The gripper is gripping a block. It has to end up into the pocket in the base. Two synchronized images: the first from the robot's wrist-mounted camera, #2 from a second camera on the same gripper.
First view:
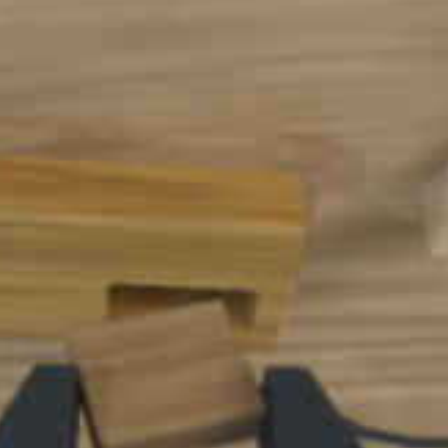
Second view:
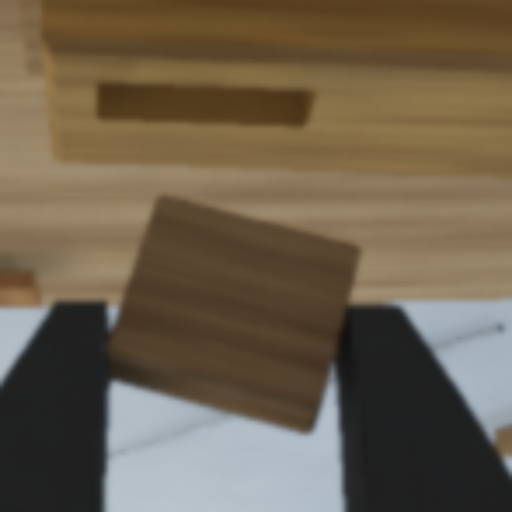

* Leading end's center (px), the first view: [143, 327]
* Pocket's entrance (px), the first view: [181, 306]
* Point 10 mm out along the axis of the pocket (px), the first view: [183, 350]
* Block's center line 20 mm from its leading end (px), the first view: [182, 439]
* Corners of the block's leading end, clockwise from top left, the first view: [69, 327], [216, 299], [212, 328], [70, 355]
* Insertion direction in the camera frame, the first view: [0.01, -0.74, 0.67]
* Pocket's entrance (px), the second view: [204, 105]
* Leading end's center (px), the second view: [257, 233]
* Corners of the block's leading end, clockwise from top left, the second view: [164, 194], [357, 244], [349, 272], [163, 223]
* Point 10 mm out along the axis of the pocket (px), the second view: [203, 188]
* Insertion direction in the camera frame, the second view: [0.01, -0.95, 0.31]
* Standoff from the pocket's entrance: 12.2 mm
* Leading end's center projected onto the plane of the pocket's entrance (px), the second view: [256, 135]
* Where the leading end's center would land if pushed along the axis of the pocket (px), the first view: [143, 273]
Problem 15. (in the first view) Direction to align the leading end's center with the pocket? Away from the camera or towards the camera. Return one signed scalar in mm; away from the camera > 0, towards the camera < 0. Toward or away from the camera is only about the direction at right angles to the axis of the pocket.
7.0
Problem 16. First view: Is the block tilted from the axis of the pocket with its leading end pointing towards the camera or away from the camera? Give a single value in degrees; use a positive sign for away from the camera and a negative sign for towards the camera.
-7
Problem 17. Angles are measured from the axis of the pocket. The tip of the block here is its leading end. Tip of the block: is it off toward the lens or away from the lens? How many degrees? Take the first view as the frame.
Toward the lens, 7°
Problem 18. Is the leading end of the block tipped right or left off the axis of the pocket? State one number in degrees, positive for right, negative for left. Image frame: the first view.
-15
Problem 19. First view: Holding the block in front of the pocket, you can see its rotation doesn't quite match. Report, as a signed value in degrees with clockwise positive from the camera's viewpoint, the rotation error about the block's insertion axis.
-3 degrees
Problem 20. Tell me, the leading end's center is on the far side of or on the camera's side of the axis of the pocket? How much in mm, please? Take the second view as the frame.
Far side, 7.0 mm
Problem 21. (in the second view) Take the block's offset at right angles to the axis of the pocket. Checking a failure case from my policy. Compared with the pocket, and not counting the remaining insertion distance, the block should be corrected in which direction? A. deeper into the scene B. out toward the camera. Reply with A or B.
B
